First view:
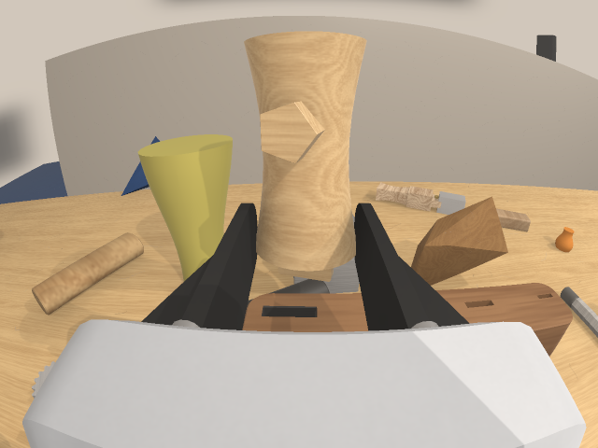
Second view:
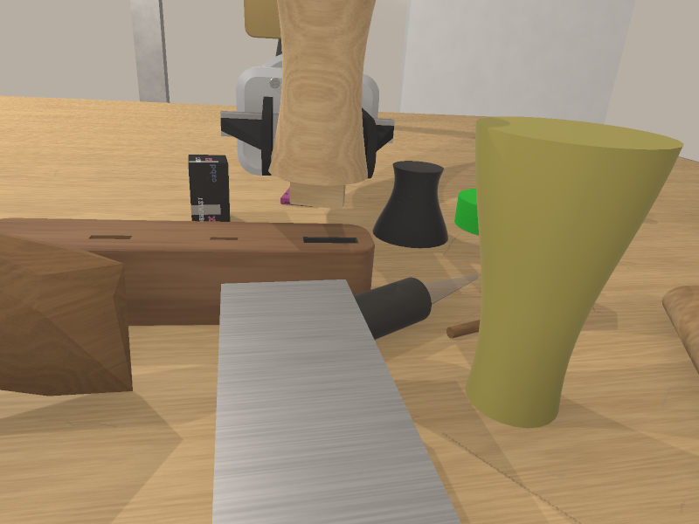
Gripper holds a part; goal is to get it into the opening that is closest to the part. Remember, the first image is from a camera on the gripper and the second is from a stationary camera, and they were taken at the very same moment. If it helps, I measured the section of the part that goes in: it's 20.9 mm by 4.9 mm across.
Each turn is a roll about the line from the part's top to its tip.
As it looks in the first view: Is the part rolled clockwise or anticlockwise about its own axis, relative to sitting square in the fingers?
Clockwise
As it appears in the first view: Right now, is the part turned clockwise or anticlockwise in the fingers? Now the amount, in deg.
15.2° clockwise
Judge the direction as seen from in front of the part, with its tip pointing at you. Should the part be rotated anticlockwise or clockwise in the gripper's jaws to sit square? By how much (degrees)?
15.2° clockwise
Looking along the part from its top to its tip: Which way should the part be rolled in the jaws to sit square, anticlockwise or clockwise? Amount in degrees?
15.2° anticlockwise
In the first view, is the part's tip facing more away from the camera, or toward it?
Away
